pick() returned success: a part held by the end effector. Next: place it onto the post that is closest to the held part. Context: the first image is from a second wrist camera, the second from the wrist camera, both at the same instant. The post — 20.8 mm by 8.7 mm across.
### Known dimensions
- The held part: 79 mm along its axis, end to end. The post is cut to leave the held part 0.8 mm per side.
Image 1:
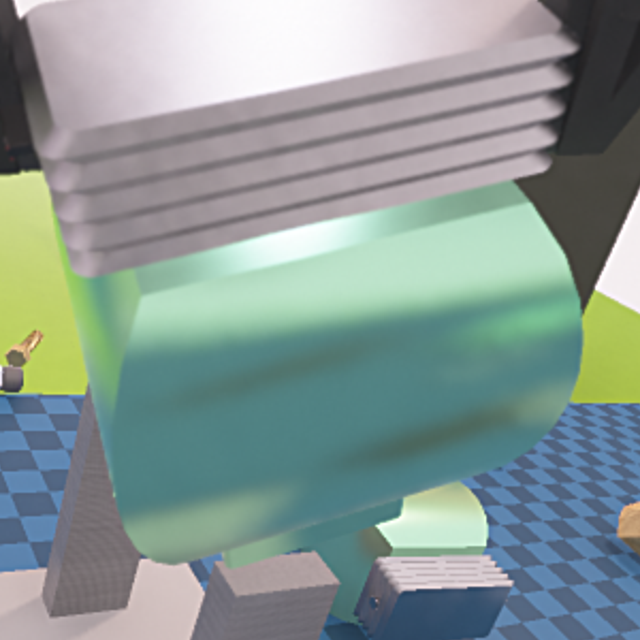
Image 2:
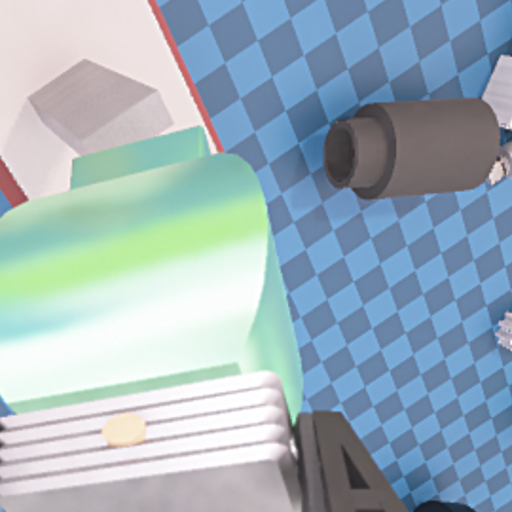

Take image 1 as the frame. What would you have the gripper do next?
Swing the part's back end 11° right and 30° away from the camera, pivoting on its leading end. Twist it 8° counterclockwise, as seen from its back end. Move the part 5 mm away from the camera. Then slide it straight on.
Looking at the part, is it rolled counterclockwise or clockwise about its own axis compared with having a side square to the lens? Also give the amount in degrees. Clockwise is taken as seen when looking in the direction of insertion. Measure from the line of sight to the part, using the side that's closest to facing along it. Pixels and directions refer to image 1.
Counterclockwise, 17°
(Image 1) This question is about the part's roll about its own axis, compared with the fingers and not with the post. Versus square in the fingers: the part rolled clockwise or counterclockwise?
Counterclockwise
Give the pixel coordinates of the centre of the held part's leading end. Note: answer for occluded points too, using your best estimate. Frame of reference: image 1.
(299, 500)
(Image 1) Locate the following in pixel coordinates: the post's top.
(278, 572)
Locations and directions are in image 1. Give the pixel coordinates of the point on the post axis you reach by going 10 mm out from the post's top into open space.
(294, 525)
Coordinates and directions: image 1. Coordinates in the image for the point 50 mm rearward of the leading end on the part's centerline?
(293, 265)
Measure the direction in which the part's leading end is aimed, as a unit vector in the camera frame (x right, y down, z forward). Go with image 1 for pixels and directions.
[0.03, 0.65, 0.76]
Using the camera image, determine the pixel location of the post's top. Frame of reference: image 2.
(128, 132)
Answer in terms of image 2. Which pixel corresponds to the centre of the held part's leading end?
(146, 172)
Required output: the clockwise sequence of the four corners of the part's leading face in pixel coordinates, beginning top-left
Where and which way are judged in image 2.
(70, 158), (203, 123), (220, 185), (97, 215)
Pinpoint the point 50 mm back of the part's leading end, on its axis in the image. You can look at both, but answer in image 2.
(147, 359)
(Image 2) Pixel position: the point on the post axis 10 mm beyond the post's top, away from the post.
(142, 140)
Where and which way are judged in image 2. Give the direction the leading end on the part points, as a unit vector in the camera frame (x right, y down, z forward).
[0.00, -0.84, 0.55]
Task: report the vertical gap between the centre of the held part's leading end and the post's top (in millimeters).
18 mm
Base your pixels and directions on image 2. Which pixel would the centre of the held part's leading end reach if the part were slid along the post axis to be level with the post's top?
(122, 154)
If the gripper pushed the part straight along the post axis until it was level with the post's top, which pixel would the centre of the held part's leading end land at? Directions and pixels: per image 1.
(269, 588)
